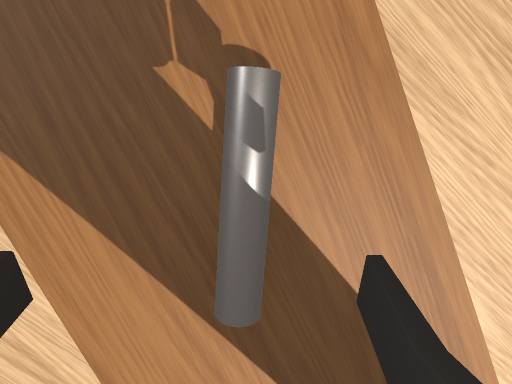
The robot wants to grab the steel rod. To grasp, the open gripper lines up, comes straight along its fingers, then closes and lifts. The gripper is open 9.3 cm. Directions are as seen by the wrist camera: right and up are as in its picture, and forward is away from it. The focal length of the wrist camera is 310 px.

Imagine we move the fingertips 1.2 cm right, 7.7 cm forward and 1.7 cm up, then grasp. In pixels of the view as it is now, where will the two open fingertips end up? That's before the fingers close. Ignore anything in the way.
(156, 203) and (333, 205)

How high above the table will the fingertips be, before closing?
1.5 cm

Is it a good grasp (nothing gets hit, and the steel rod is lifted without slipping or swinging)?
Yes

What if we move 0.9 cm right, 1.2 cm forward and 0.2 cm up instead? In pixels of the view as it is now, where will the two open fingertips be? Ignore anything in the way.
(81, 259) and (378, 262)

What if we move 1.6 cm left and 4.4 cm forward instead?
(64, 247) and (286, 250)
